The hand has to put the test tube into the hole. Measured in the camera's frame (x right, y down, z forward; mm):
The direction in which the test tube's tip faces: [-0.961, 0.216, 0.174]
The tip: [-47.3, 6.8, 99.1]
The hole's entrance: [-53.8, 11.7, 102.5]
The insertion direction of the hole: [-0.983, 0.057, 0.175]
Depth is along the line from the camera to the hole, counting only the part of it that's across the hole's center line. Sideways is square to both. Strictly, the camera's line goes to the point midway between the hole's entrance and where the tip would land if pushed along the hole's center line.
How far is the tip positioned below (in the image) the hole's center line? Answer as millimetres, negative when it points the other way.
-4.4

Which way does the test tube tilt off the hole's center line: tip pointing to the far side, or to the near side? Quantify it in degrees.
0.7° to the far side

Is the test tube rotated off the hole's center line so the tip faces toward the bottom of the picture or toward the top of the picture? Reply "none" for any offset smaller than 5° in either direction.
Down

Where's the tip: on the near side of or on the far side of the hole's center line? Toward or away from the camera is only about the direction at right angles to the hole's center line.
Near side
